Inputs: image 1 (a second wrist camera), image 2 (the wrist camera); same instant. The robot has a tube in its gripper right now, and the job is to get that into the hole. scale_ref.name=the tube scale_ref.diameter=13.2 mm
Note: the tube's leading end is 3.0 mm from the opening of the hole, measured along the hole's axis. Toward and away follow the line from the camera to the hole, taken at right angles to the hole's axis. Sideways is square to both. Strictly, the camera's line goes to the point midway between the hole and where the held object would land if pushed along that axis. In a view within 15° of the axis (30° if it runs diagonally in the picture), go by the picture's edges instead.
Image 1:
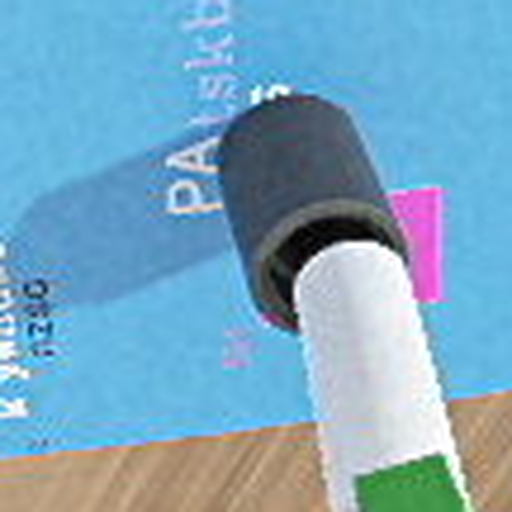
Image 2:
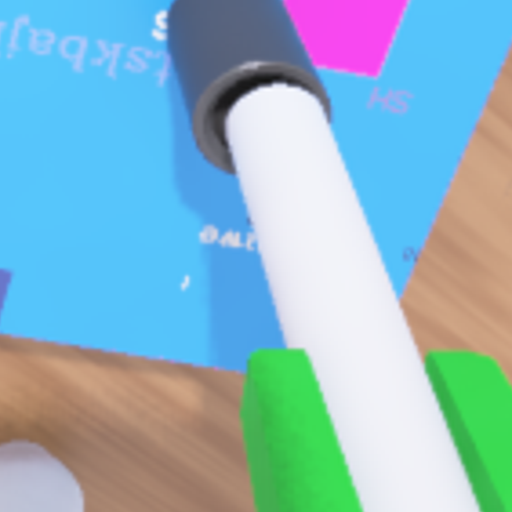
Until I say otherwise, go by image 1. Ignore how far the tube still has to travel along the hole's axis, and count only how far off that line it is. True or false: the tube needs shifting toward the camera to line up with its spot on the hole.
True
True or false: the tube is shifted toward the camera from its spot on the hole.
False
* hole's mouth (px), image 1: [330, 272]
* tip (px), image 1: [351, 288]
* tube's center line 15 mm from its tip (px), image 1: [369, 370]
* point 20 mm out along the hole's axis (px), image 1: [367, 378]
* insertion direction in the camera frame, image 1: [-0.01, -0.39, 0.92]
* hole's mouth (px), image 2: [262, 122]
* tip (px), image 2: [274, 124]
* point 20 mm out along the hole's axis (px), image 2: [297, 216]
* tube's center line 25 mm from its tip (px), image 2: [320, 260]
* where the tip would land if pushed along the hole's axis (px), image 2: [270, 112]
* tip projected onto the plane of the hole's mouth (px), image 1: [345, 273]
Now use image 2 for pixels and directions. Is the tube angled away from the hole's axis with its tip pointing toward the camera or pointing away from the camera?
toward
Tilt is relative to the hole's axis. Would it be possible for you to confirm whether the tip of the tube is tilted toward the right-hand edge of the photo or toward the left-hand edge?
It is tilted toward the right-hand edge.
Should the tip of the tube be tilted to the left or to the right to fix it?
The tip should be tilted to the left.
